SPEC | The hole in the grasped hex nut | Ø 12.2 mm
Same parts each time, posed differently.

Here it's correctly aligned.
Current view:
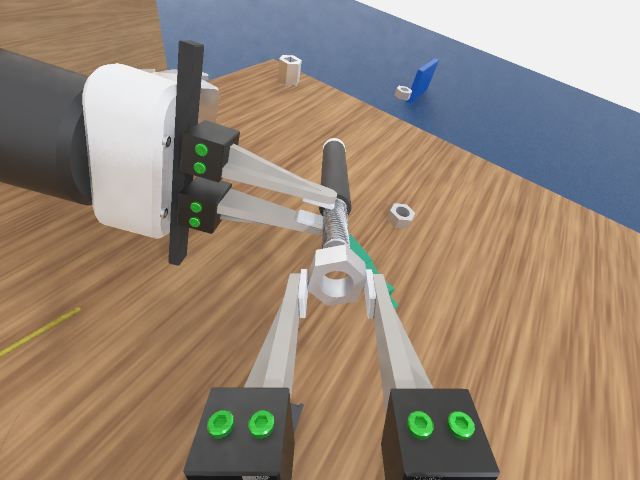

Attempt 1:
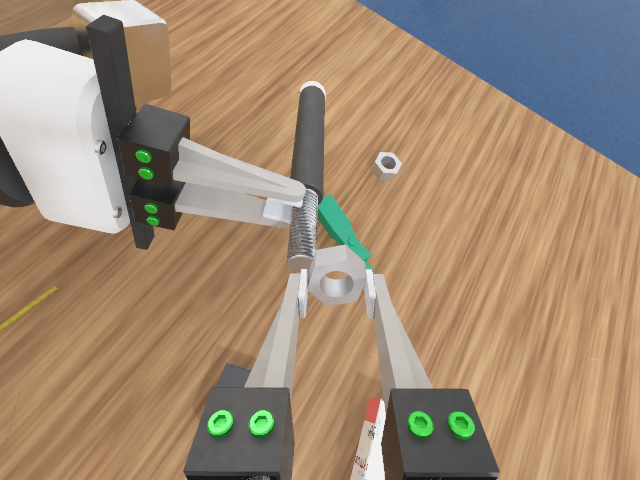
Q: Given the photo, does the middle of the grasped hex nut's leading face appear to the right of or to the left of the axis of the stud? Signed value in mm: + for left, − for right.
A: -13.8
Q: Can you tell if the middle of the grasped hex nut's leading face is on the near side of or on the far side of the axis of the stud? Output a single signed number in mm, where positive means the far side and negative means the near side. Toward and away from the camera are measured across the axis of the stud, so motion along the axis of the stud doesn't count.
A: -4.3
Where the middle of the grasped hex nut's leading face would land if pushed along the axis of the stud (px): x=336, y=259

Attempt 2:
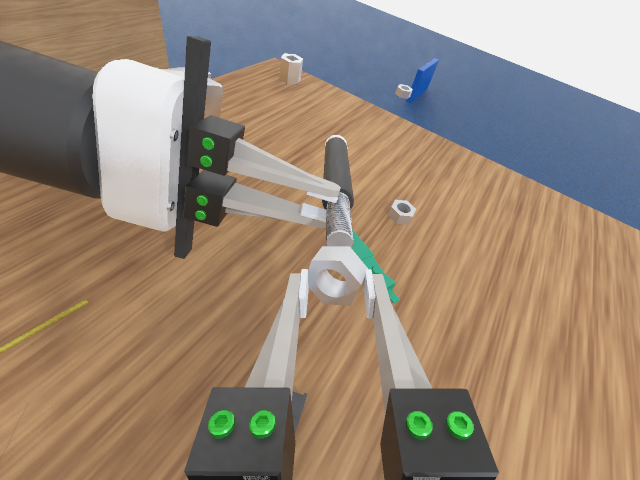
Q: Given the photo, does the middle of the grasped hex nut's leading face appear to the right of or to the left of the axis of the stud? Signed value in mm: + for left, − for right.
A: -0.1
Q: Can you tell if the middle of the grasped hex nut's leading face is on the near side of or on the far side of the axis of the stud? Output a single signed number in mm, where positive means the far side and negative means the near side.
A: 1.5
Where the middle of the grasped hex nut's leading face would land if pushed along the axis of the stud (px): x=340, y=245

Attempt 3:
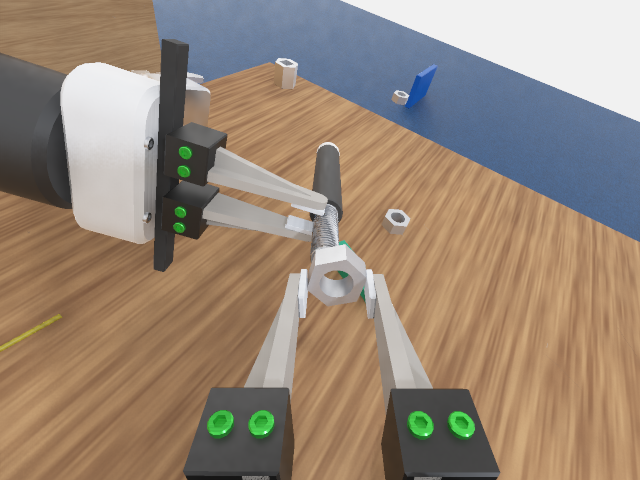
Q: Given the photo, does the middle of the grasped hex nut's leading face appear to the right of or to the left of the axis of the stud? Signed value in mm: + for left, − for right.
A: -4.5
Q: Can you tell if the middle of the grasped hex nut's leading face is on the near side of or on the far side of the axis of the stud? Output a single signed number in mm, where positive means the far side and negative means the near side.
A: 0.5
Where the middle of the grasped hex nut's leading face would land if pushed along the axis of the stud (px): x=336, y=260

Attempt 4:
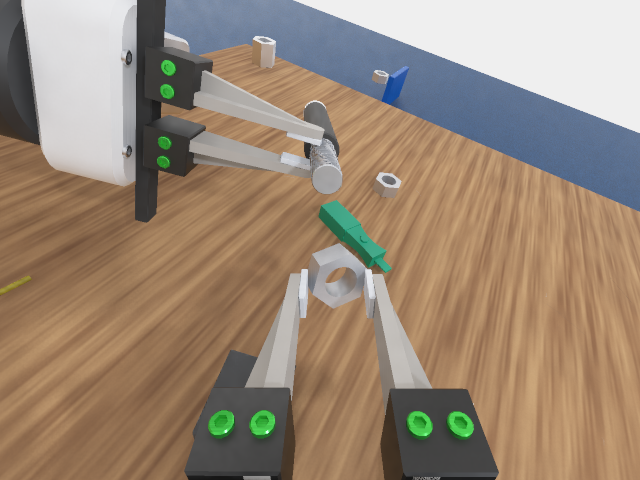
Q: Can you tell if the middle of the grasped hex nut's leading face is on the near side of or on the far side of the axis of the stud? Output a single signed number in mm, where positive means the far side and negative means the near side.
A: 31.3
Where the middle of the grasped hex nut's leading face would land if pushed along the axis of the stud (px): x=329, y=252
